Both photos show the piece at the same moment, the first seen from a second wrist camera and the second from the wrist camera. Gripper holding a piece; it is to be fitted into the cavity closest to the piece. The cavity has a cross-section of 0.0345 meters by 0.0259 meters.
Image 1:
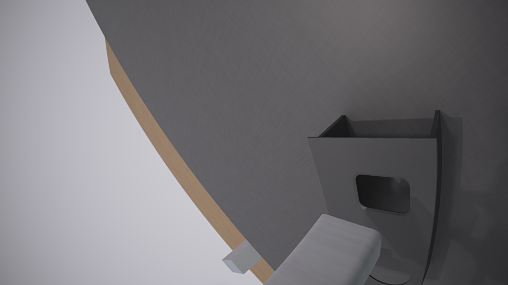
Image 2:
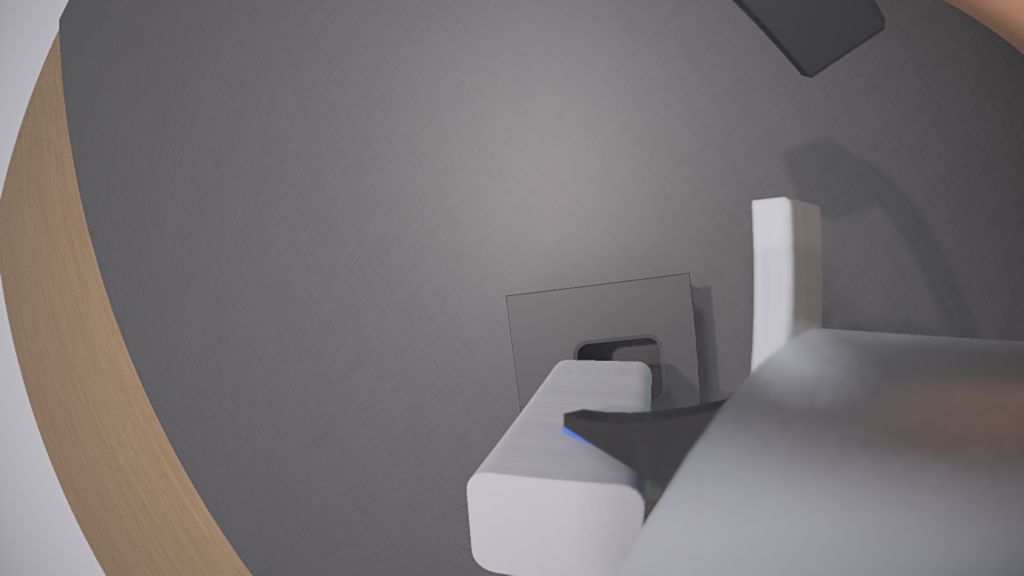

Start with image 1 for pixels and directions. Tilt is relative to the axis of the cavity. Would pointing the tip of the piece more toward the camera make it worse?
Yes
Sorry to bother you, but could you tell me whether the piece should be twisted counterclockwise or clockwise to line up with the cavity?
Counterclockwise
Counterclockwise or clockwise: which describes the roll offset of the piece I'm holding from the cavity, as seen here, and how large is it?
Clockwise, 7°.
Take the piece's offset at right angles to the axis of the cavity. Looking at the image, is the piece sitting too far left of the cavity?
Yes
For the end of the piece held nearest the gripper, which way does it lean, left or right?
right
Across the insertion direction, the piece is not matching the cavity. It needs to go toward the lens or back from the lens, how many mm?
Toward the lens, 1.7 mm.
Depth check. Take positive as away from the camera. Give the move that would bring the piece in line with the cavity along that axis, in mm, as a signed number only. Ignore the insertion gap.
-1.7
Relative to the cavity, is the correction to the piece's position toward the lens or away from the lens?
Toward the lens
